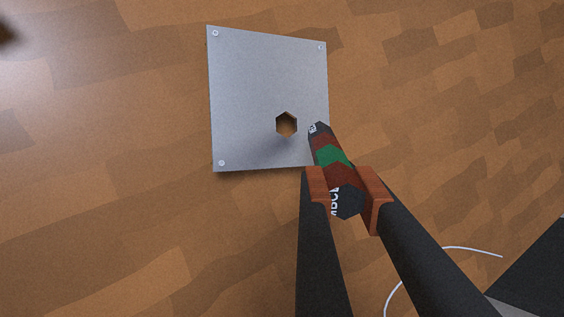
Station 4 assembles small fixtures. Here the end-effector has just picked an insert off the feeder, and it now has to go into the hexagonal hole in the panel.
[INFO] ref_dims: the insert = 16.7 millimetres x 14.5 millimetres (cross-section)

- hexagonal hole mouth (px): (286, 124)
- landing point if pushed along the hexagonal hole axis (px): (303, 135)
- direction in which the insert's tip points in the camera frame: [0.00, -0.38, 0.92]

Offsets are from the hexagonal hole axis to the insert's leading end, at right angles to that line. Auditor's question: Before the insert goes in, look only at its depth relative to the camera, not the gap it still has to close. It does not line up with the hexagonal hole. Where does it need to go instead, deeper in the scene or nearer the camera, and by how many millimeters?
Nearer the camera, 11.5 mm

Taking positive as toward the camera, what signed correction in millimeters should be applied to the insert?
+11.5 mm
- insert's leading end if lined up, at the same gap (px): (301, 121)

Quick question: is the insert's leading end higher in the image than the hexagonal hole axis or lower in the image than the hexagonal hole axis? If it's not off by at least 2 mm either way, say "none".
lower

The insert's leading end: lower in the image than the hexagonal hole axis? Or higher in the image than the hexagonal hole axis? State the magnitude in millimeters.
9.8 mm lower
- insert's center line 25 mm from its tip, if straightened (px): (342, 129)
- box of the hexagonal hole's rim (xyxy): [275, 111, 297, 137]
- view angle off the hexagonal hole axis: 28°

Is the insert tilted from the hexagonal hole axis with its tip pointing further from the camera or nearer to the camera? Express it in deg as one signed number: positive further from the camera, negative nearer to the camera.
30

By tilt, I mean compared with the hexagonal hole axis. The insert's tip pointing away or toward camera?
away
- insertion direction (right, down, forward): [-0.43, 0.01, 0.90]
